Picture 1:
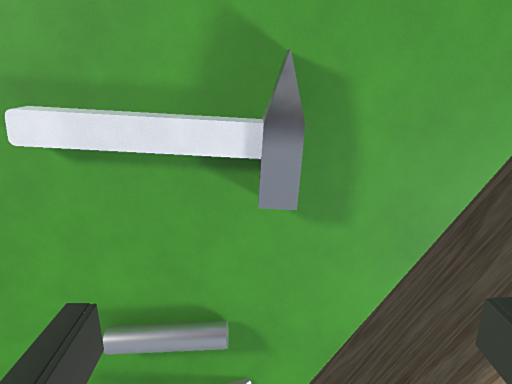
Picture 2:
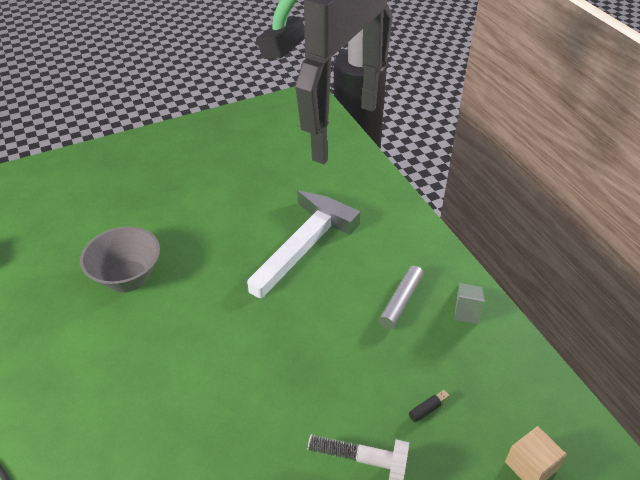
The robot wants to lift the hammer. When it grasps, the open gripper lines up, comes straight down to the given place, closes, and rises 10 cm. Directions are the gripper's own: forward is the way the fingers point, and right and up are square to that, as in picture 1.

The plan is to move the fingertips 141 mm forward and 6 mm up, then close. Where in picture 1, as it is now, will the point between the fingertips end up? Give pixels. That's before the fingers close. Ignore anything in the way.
(268, 168)

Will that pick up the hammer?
Yes.
